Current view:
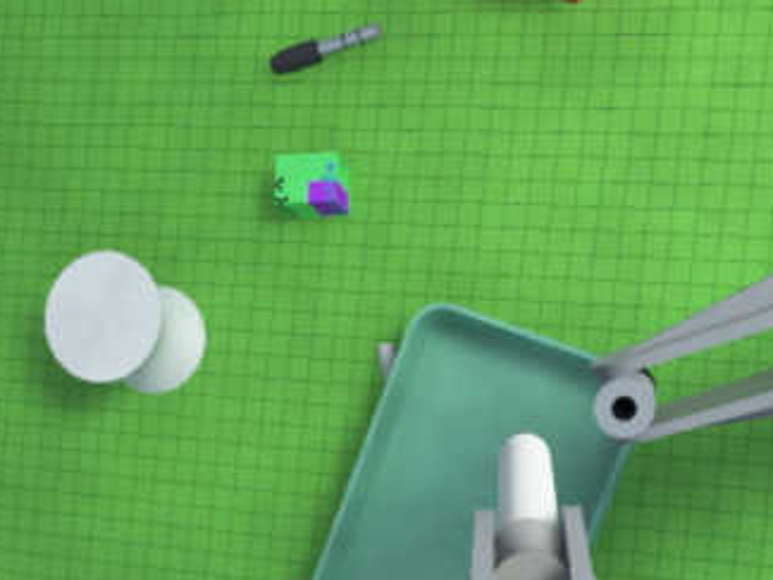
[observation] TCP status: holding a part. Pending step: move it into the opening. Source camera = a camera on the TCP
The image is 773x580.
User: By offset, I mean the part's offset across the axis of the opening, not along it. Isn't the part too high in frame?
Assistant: No
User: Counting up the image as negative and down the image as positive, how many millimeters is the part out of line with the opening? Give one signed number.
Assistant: +7.2 mm
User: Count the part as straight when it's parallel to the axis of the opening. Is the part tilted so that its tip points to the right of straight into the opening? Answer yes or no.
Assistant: no
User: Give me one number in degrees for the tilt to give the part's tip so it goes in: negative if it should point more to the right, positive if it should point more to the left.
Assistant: -9°
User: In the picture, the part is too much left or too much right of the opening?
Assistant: Too much left
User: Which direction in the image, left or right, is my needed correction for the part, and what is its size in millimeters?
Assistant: Right, 21.5 mm
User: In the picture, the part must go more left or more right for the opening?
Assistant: More right
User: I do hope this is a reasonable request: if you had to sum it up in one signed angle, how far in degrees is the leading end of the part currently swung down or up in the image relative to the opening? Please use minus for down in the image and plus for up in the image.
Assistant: +5°
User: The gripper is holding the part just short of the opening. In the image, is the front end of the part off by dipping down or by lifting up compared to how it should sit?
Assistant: up
